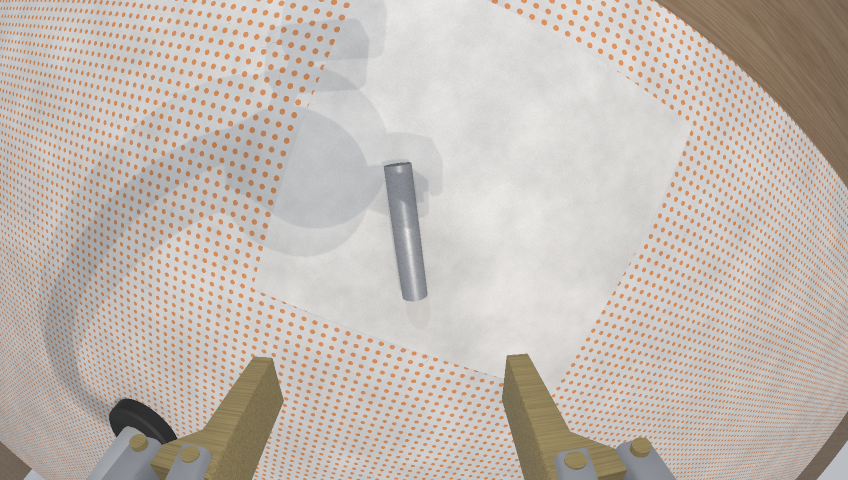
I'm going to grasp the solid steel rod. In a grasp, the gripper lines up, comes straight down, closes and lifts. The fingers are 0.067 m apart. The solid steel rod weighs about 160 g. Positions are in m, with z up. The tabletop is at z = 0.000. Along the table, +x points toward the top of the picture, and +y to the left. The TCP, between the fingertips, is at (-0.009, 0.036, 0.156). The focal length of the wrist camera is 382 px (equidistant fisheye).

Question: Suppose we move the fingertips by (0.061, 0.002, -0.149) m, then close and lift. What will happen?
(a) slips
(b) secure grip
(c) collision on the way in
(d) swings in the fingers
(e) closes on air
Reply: e

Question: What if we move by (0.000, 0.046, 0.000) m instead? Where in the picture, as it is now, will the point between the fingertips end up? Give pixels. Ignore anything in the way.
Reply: (242, 375)

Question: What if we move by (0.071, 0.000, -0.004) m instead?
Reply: (380, 124)

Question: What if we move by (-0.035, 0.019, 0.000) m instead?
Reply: (338, 458)

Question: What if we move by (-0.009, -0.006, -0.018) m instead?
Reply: (411, 371)
